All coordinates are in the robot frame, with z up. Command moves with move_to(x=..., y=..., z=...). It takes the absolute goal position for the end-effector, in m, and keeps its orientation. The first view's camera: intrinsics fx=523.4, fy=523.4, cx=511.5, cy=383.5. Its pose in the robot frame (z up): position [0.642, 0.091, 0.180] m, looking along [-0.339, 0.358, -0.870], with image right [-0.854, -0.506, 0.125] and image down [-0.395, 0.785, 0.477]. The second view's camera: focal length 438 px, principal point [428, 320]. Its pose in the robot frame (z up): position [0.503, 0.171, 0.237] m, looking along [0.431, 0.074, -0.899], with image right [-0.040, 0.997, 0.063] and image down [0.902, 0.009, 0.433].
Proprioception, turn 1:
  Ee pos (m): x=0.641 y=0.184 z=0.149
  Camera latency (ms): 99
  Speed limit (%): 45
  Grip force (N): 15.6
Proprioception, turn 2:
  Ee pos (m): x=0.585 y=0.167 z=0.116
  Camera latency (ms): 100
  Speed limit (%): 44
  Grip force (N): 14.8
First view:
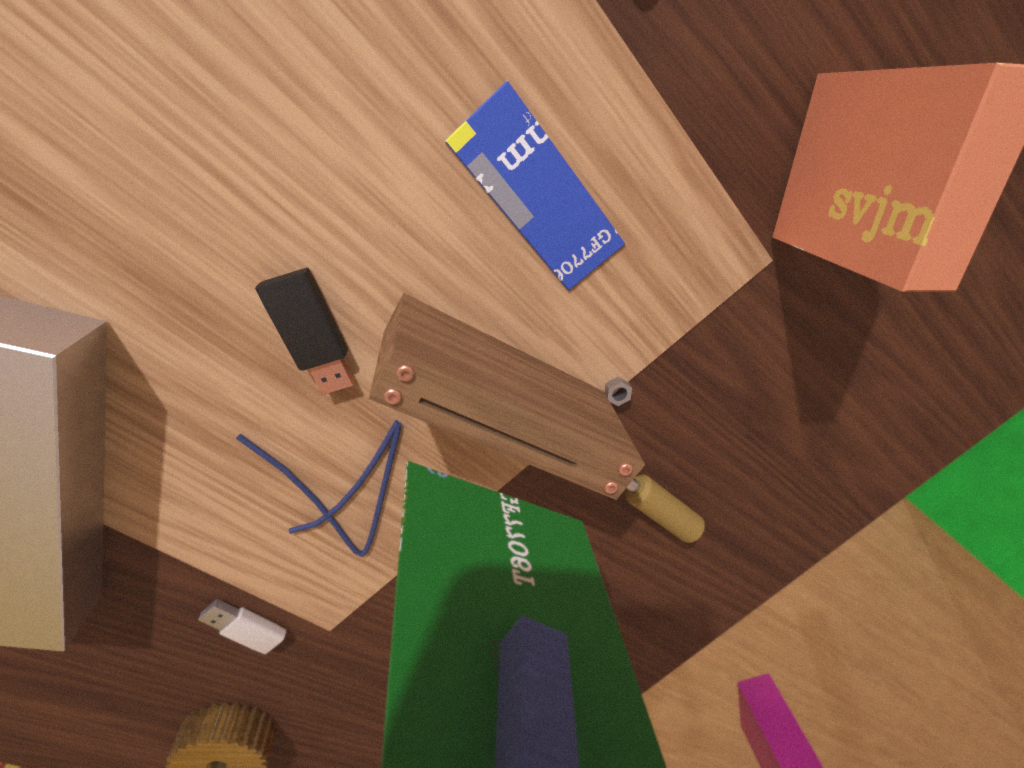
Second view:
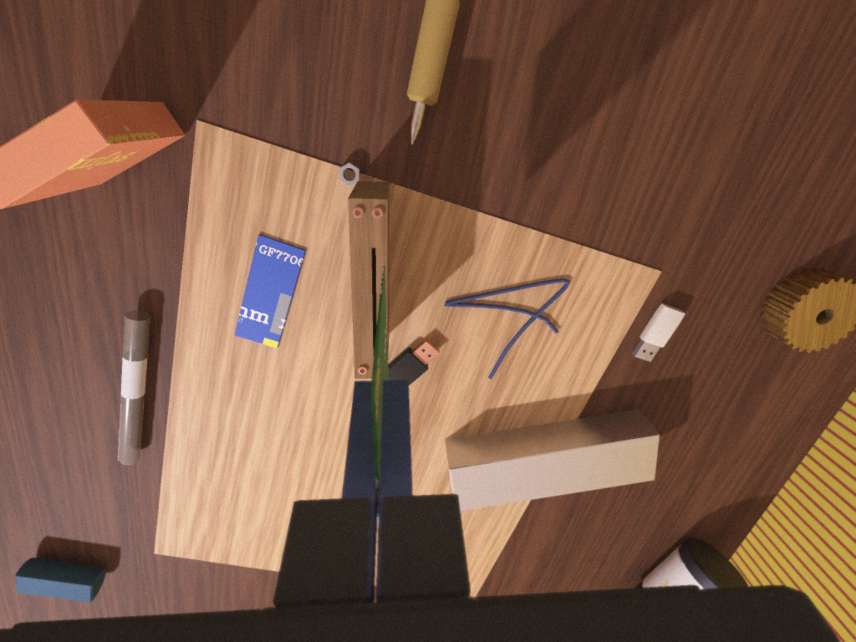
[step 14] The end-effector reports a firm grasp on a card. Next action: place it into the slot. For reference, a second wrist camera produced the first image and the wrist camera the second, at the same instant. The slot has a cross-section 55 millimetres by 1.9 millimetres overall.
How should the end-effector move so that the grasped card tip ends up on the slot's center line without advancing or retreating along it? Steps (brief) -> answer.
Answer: Now at x=0.585 y=0.167 z=0.116
Move by x=0.000 y=-0.006 z=0.000
x: 0.585 + 0.000 = 0.585
y: 0.167 - 0.006 = 0.161
z: 0.116 + 0.000 = 0.116
=> move_to(x=0.585, y=0.161, z=0.116)

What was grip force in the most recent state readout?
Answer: 14.8 N

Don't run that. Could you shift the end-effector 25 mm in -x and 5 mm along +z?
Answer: move_to(x=0.560, y=0.167, z=0.121)
